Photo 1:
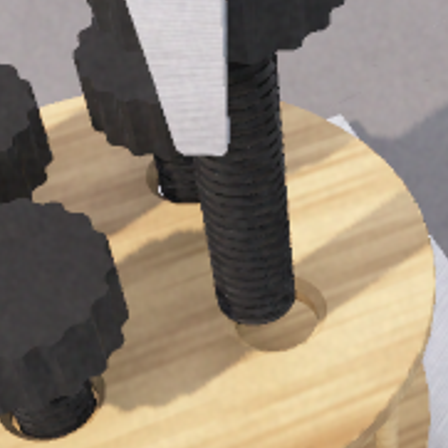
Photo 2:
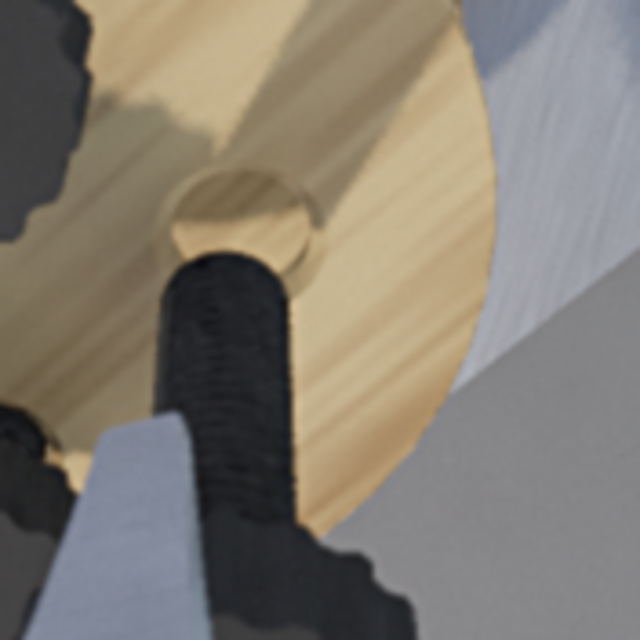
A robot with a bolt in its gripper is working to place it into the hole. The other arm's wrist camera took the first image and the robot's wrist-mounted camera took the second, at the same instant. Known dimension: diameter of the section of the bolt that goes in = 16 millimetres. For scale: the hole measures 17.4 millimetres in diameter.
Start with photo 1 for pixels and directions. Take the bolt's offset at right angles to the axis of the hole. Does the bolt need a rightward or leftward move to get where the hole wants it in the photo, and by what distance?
Rightward, 3 mm

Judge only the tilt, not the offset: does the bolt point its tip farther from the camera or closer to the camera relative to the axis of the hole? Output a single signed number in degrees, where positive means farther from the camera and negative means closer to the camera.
0

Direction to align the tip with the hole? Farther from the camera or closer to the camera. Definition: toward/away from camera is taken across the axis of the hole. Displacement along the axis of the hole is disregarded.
farther

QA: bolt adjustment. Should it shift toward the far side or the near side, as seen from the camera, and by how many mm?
Far side, 3 mm

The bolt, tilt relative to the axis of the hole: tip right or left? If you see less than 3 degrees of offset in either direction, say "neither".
neither

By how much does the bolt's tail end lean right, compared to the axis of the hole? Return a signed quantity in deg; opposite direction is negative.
1
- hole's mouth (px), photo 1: (275, 312)
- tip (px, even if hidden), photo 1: (256, 297)
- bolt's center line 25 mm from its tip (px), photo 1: (244, 203)
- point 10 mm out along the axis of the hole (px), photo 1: (270, 278)
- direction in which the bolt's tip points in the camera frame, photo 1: [0.01, 0.58, 0.81]
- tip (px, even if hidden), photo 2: (225, 304)
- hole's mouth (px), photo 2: (240, 241)
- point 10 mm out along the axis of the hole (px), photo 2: (238, 281)
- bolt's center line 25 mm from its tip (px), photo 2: (223, 419)
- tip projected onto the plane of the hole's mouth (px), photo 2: (226, 270)
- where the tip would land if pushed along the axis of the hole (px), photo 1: (260, 324)
